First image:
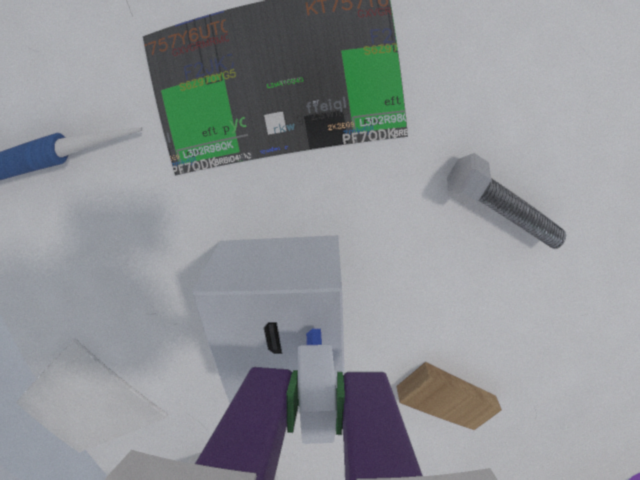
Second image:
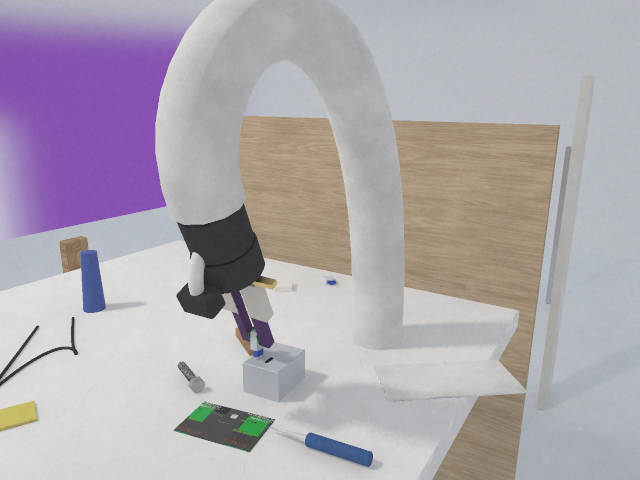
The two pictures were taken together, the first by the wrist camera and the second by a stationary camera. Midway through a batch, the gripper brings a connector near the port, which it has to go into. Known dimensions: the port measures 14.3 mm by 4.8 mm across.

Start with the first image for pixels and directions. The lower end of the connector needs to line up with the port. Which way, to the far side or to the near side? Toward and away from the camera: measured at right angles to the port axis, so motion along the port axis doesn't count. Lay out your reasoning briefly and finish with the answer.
The first image: tip at (313, 343), port at (272, 338)
The second image: tip at (259, 355), port at (269, 360)
Let g be the gap along the axis, d the offset away from the first image's camera, and s the offset to the right in the first image
s ≈ 13.2 mm
In the first image it looks -0.8 mm out along the axis: 0.69 g + 0.73 d - 0.06 s = -0.8
In the second image it looks -11.3 mm across the axis (right is positive): 0.69 d - 0.73 s = -11.3
Solving: g = 2.5 mm, d = -2.4 mm
So: Far side
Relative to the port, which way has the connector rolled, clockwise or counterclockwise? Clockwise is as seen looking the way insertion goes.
Clockwise
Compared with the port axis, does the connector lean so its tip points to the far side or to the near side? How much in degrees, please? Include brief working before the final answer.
If it were straight, the connector would be seen about 43° from end-on
It's seen about 48° from end-on
Its rear end leans 48 - 43 = 5° to the far side, so its tip points to the near side
So: Near side, 5°
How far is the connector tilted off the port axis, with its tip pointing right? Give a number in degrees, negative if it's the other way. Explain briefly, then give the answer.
Tip at (313, 343)
30 mm back along its center line: (318, 426)
If it were straight, that would be at (310, 421)
The difference has a component of 8.7 px right
At about 3.89 px/mm, that's 8.7 / 3.89 = 2.2 mm
Its rear end leans asin(2.2 / 30) = 4° that way, so its tip points left
So: -4
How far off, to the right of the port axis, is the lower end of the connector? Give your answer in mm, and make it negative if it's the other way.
+13.2
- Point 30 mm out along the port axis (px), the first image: (260, 413)
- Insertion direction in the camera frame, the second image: [-0.01, 0.97, 0.25]
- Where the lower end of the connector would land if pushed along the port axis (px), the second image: (259, 357)
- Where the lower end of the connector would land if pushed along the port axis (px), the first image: (313, 337)
